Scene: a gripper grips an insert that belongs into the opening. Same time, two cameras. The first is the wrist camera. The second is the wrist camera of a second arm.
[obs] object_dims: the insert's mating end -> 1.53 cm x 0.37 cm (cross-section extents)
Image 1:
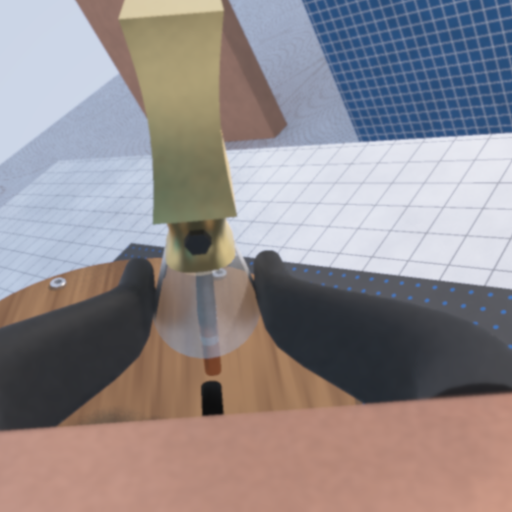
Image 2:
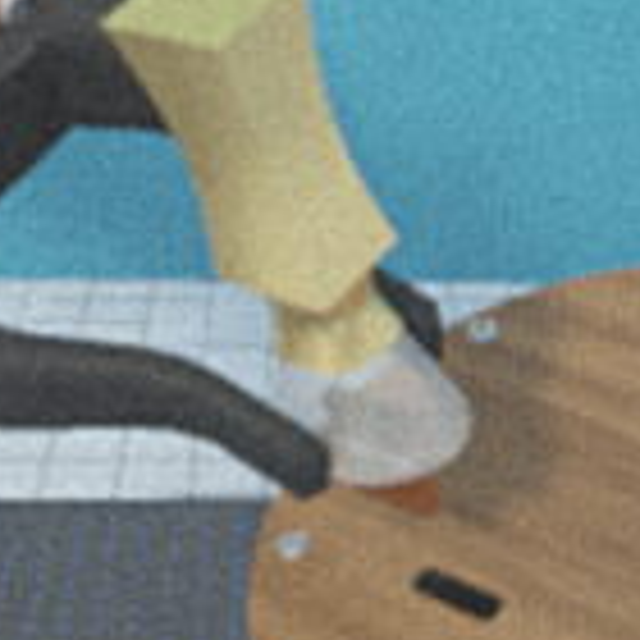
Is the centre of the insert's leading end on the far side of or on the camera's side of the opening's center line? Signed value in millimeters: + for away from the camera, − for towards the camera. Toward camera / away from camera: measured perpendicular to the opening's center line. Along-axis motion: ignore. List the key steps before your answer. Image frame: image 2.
Image 2: tip at x=400, y=498, opening at x=457, y=594
Image 1: tip at x=212, y=351, opening at x=212, y=404
Let g be the gap along the axis, d the offset away from image 2's camera, and s the offset to the right in image 2
s ≈ -2.7 mm
In image 2 it looks 15.9 mm out along the axis: 0.68 g + 0.73 d + 0.01 s = 15.9
In image 1 it looks 11.5 mm out along the axis: 0.69 g - 0.59 d + 0.42 s = 11.5
Solving: g = 20.6 mm, d = 2.7 mm
Answer: 2.7

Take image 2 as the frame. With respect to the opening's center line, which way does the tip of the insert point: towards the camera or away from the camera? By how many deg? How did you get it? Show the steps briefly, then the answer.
If it were straight, the insert would be seen about 46° from end-on
It's seen about 51° from end-on
Its back end leans 51 - 46 = 5° away from the camera, so its tip points towards the camera
Answer: 5° towards

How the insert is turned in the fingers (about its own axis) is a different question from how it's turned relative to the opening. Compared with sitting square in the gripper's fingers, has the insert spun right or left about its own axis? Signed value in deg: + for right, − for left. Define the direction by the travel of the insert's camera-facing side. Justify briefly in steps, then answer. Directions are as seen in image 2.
Across its tip, its midline runs from x=393, y=505 to x=407, y=490
Square in the fingers, that would run from x=393, y=505 to x=407, y=490
So it's rolled about 0°
Answer: 0
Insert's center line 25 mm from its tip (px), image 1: x=201, y=261
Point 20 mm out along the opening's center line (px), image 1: x=208, y=342
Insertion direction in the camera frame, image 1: [0.02, 0.85, 0.52]
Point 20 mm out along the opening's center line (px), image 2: x=423, y=505
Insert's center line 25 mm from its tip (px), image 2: x=345, y=360
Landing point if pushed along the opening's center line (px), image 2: x=436, y=588
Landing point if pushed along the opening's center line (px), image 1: x=215, y=416
